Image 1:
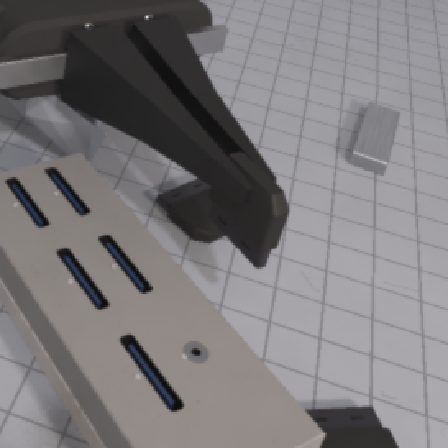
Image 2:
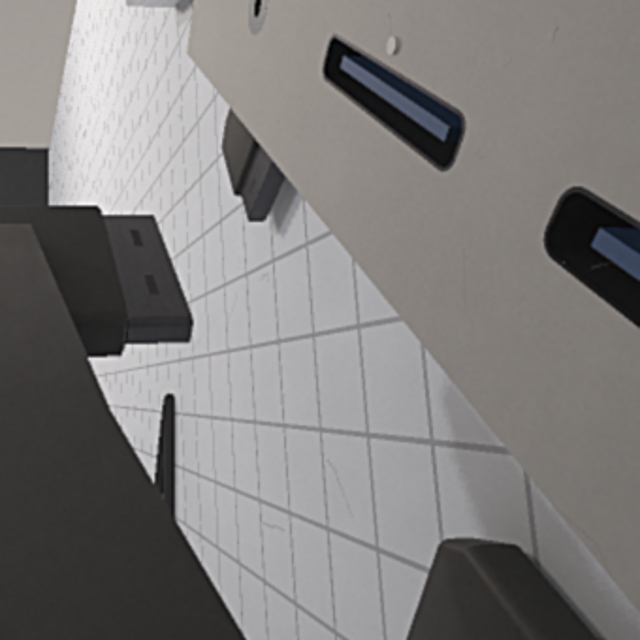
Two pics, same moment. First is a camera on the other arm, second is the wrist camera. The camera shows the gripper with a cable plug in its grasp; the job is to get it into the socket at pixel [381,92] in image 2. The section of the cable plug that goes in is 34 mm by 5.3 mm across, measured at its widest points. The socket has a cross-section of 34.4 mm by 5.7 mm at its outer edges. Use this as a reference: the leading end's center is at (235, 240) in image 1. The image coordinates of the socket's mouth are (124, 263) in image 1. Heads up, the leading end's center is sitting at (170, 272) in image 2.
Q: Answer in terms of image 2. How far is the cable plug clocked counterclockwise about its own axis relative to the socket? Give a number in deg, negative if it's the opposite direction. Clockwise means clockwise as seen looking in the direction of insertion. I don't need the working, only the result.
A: -2
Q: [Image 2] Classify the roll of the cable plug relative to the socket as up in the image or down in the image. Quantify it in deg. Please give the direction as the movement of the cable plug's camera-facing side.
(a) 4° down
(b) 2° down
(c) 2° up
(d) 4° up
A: b
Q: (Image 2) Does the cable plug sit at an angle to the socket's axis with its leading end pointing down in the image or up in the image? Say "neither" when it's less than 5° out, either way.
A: neither
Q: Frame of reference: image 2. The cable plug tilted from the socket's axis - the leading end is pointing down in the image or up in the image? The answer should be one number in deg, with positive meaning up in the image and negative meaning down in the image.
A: 1
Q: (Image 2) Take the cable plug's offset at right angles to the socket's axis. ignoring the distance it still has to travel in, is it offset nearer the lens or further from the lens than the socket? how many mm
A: further from the lens, 35 mm
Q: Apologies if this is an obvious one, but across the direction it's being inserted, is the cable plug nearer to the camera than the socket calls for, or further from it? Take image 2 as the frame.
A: further
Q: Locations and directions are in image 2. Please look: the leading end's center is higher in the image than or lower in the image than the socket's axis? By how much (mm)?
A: Lower, 26 mm
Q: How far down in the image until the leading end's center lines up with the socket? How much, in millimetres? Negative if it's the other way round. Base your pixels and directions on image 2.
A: -26
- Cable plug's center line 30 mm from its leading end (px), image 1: (253, 183)
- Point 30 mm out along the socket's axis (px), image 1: (136, 208)
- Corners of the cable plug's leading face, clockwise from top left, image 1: (206, 215), (216, 212), (267, 266), (257, 270)
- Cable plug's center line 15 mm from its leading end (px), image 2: (83, 273)
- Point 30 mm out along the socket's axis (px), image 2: (135, 90)
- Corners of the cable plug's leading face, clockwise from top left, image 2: (153, 211), (195, 319), (190, 347), (150, 235)
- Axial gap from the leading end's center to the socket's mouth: 17 mm
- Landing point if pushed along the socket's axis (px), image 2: (266, 272)
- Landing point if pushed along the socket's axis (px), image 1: (226, 270)
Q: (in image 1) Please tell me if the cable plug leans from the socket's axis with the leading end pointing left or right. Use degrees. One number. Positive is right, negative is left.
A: 0
